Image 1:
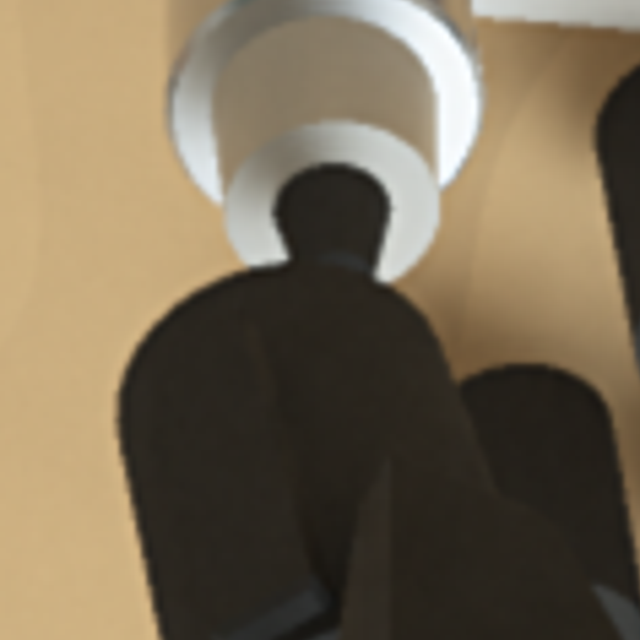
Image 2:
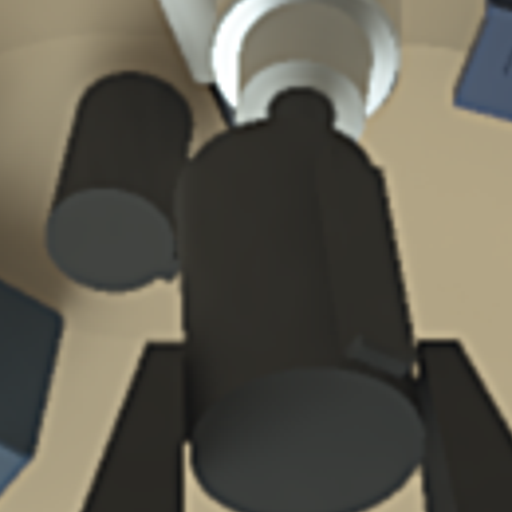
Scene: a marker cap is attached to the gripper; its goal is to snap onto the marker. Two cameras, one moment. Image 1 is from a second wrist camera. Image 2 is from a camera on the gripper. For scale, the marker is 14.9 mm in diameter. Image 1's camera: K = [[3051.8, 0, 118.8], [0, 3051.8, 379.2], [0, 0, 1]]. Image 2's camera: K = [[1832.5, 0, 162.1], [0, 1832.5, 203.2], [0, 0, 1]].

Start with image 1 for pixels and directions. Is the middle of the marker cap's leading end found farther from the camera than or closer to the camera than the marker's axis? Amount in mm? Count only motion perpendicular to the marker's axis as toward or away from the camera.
0 mm
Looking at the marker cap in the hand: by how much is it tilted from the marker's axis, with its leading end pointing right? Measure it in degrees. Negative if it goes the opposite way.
-8
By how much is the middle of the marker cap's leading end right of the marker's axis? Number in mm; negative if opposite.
-4
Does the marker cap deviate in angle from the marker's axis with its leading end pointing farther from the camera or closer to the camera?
Farther
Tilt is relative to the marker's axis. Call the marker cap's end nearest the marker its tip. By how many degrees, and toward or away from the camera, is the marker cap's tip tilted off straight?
4 degrees, away from the camera.
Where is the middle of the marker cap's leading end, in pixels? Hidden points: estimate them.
(281, 401)
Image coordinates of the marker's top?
(337, 281)
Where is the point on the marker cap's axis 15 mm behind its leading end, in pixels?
(327, 559)
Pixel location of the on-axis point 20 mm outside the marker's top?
(353, 499)
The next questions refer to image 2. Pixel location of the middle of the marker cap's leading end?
(276, 194)
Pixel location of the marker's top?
(297, 155)
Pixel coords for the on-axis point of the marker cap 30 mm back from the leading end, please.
(304, 430)
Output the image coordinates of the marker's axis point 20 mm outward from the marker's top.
(288, 278)
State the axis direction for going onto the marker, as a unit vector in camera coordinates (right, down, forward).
[0.10, -0.59, 0.80]
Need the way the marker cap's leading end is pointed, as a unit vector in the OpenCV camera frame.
[-0.03, -0.66, 0.75]
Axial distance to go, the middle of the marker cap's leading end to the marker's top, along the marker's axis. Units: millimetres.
12 mm
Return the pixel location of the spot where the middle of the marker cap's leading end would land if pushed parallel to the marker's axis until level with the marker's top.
(282, 126)
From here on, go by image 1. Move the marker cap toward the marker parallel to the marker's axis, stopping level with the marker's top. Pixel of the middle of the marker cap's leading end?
(275, 280)
